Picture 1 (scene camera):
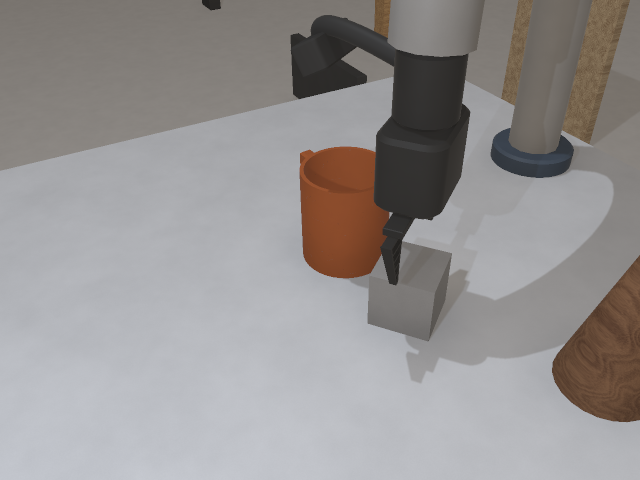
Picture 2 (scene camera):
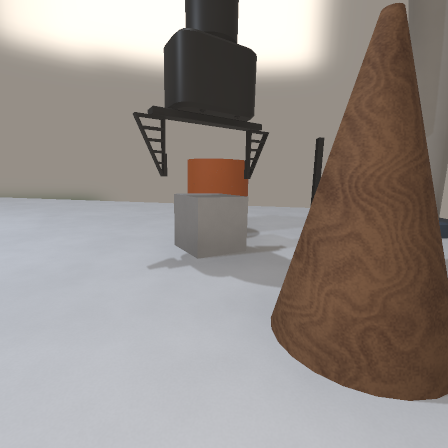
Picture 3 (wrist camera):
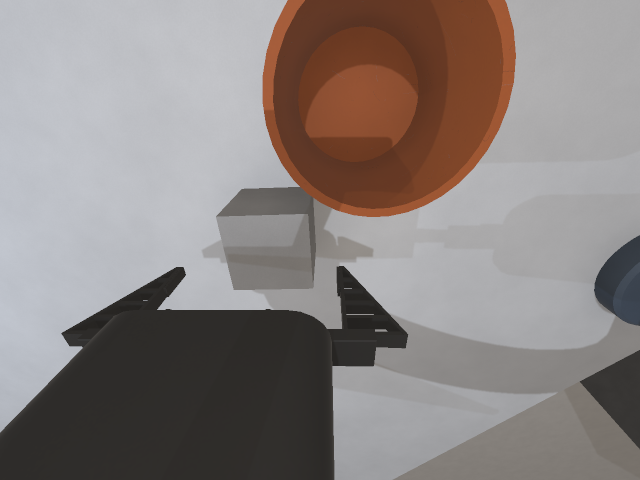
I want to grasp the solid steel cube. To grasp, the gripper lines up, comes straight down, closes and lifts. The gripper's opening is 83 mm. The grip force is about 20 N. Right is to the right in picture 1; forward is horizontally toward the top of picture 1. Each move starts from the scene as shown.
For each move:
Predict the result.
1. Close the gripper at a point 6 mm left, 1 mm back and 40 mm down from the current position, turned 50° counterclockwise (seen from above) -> A finger hits the mug on the way in.
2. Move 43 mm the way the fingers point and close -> It's held firmly, and lifts cleanly.
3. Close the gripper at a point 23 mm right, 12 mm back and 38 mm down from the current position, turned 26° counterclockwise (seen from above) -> It slips out as the fingers close.
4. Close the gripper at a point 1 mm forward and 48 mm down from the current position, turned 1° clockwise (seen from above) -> It's held firmly, and lifts cleanly.
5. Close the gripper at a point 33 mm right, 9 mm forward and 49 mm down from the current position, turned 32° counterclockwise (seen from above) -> It slips out of the fingers as they lift.
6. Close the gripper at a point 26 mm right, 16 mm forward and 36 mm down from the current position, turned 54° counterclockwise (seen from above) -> It slips out as the fingers close.
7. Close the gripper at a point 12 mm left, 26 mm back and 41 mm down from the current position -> A finger hits the solid steel cube on the way in.
